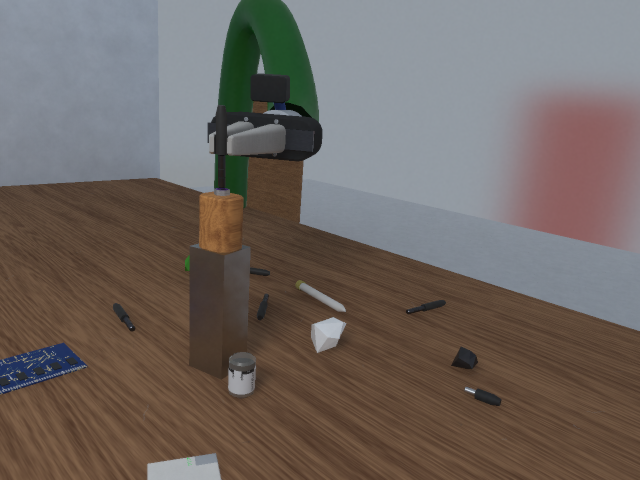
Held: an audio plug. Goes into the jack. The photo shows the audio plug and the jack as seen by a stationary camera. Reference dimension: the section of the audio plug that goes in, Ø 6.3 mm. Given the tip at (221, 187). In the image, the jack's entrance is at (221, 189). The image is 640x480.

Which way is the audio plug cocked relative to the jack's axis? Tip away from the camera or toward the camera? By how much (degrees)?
away, 6°
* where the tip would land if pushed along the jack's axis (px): (221, 189)
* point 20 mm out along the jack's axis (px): (222, 166)
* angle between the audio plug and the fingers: 96°
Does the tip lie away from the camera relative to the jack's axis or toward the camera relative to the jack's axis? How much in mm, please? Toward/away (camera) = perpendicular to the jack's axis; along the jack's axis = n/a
Unclear from this view: probably between 14 mm toward and 7 mm away. I'd look again from closer, or from another side.
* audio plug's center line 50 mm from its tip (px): (221, 130)
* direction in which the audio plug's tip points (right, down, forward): [-0.07, 0.93, 0.36]
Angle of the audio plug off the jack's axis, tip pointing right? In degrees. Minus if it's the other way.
1
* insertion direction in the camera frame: [-0.07, 0.96, 0.26]
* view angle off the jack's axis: 80°
